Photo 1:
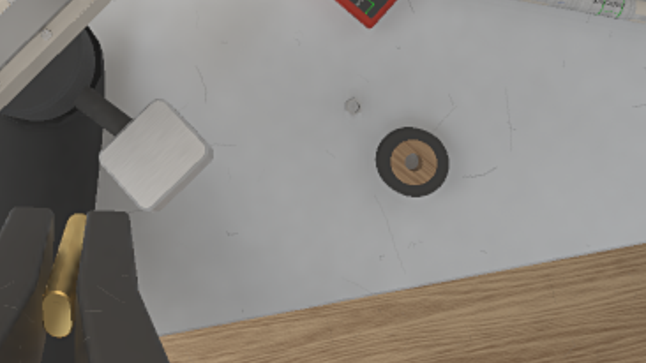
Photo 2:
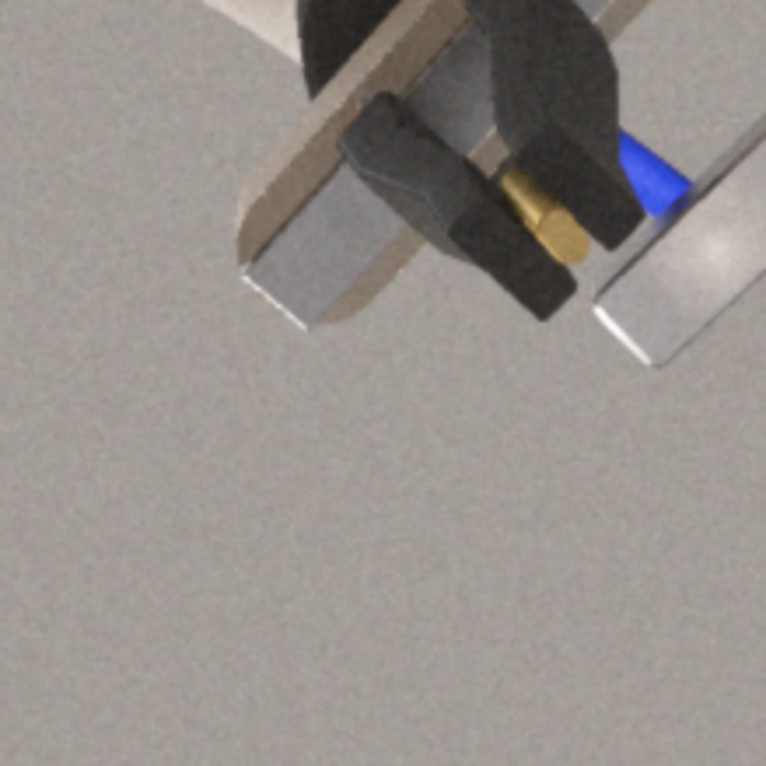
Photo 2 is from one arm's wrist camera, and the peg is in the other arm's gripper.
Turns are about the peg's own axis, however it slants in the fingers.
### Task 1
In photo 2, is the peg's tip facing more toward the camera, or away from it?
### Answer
Toward

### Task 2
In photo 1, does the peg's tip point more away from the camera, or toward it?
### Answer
Away

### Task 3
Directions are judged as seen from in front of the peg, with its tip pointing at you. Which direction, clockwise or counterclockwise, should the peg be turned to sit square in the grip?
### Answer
Counterclockwise
